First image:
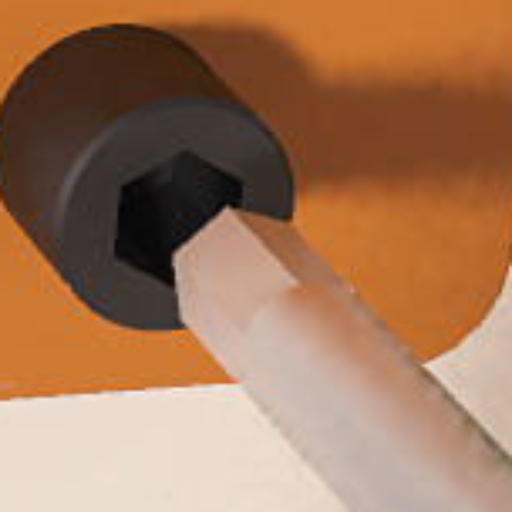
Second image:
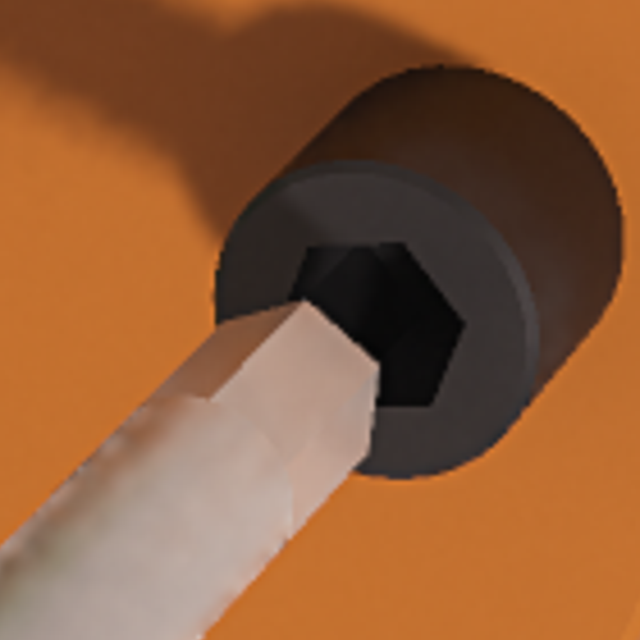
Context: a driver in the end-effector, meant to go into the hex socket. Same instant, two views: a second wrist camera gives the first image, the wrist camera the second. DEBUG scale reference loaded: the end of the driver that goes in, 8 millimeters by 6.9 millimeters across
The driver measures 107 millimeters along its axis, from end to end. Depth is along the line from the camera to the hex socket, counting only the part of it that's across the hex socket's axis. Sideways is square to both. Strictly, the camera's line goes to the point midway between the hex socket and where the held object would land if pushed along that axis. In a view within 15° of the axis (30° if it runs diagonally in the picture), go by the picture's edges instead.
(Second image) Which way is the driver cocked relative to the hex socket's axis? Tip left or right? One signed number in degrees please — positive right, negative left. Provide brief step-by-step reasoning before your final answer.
Tip at [299, 382]
20 mm back along its center line: [91, 603]
If it were straight, that would be at [95, 606]
The difference has a component of 4.8 px left
At about 26.15 px/mm, that's 4.8 / 26.15 = 0.2 mm
Its tail end leans asin(0.2 / 20) = 1° that way, so its tip points right
So: 1

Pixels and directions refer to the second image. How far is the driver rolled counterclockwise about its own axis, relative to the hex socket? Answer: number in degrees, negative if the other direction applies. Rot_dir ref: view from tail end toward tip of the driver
13

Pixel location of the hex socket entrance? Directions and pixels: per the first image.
[178, 219]

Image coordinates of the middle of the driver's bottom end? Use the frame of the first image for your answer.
[231, 267]

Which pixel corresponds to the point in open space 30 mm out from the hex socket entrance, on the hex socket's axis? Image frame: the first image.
[404, 473]

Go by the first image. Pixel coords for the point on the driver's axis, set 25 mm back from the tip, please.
[428, 484]

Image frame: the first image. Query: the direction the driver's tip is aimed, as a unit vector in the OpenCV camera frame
[-0.51, -0.55, 0.66]

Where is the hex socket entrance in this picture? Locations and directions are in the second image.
[370, 326]

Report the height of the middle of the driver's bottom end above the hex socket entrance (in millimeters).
6.2 mm

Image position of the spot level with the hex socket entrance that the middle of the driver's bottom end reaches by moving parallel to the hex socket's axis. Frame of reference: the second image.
[357, 319]

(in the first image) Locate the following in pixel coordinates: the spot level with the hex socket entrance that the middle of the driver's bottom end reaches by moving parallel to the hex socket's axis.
[189, 219]
